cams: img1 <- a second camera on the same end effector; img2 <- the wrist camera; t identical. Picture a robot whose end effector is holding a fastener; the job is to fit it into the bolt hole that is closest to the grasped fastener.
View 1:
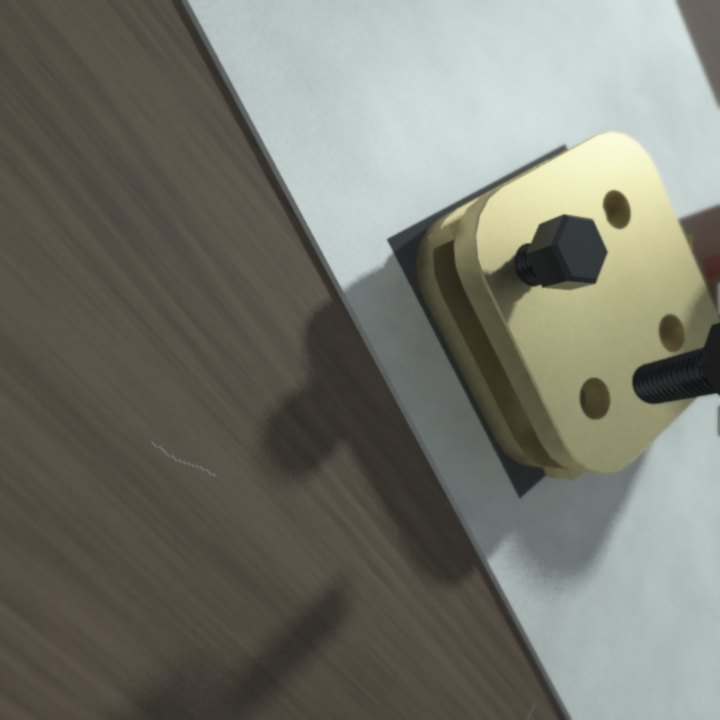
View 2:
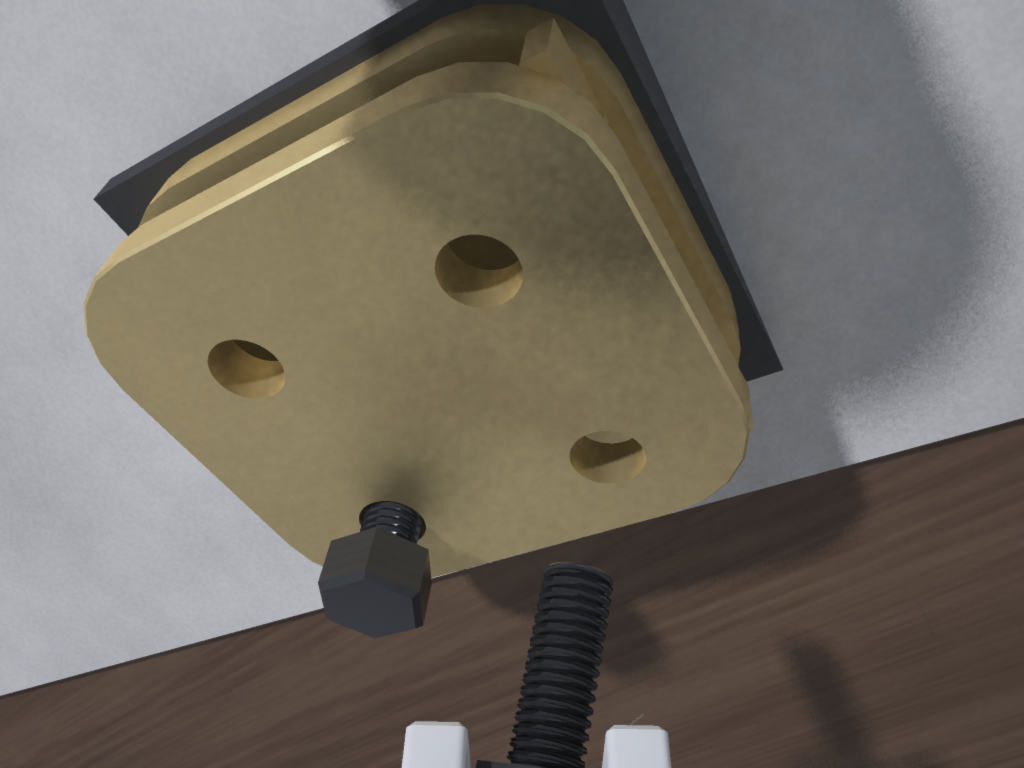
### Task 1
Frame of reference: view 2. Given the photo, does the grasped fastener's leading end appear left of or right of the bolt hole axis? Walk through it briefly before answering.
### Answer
Tip at (579, 575), bolt hole at (607, 457)
Gap along the axis ≈ 15.4 mm
Pushed straight in, it lands at (585, 471)
Its miss has a component of 20.8 px left
Scale that way ≈ 8.34 px/mm
Offset = 20.8 / 8.34 = 2.5 mm
Answer: left

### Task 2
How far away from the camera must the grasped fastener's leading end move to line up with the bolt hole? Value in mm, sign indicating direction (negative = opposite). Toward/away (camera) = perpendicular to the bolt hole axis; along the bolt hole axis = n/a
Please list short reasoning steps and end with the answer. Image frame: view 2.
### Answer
View 2: tip at (579, 575), bolt hole at (607, 457)
View 1: tip at (649, 384), bolt hole at (595, 398)
Let g be the gap along the axis, d the offset away from view 2's camera, and s the offset to the right in view 2
s ≈ -2.5 mm
In view 2 it looks 12.9 mm out along the axis: 0.73 g + 0.69 d + 0.01 s = 12.9
In view 1 it looks 9.7 mm out along the axis: 0.74 g - 0.67 d + 0.01 s = 9.7
Solving: g = 15.4 mm, d = 2.5 mm
Answer: -2.5

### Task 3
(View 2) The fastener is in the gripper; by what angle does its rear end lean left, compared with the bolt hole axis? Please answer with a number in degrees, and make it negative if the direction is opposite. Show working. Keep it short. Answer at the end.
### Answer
Tip at (579, 575)
10 mm back along its center line: (562, 665)
If it were straight, that would be at (573, 656)
The difference has a component of 10.8 px left
At about 9.78 px/mm, that's 10.8 / 9.78 = 1.1 mm
Its rear end leans asin(1.1 / 10) = 6° that way, so its tip points right
Answer: 6

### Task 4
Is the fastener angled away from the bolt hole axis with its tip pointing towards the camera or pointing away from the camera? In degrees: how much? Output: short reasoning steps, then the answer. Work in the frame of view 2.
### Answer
If it were straight, the fastener would be seen about 54° from end-on
It's seen about 70° from end-on
Its rear end leans 70 - 54 = 16° away from the camera, so its tip points towards the camera
Answer: 16 degrees towards
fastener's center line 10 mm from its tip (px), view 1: (687, 375)
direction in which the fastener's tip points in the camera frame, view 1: [-0.17, 0.18, 0.97]
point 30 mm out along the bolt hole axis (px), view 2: (597, 686)
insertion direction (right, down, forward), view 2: [0.11, -0.67, 0.74]
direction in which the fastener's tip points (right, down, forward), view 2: [0.21, -0.84, 0.51]
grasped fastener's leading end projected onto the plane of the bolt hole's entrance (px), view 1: (585, 387)

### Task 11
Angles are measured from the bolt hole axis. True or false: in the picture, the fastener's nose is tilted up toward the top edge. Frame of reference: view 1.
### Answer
False

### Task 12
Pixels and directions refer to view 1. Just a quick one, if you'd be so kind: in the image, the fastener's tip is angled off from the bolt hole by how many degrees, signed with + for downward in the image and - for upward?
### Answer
+6°
